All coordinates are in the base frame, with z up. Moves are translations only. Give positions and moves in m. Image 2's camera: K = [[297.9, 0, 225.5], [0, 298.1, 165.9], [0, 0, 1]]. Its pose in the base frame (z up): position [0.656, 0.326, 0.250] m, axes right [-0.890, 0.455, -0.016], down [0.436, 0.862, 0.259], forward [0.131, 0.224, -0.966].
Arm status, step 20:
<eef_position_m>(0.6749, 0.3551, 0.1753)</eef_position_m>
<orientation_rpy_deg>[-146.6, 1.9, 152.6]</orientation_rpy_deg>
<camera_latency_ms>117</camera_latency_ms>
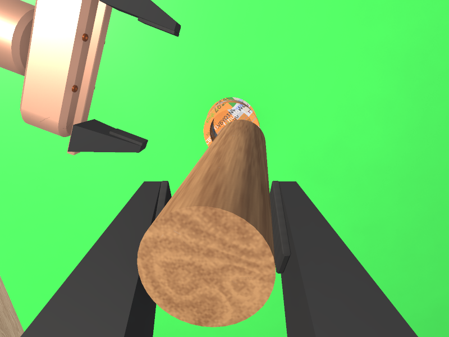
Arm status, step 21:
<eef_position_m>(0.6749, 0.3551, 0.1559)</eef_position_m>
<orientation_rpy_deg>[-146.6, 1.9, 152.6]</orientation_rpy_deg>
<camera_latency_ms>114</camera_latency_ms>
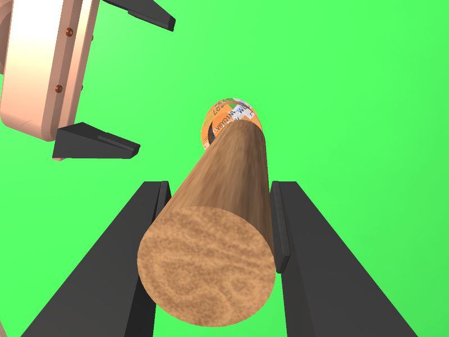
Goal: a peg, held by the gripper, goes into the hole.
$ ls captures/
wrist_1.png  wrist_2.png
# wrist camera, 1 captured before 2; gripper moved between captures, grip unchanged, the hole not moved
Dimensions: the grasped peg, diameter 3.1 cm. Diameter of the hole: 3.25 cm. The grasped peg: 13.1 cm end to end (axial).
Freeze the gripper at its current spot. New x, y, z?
(0.6749, 0.3551, 0.1559)
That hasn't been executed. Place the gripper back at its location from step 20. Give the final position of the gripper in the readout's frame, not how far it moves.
(0.6749, 0.3551, 0.1753)
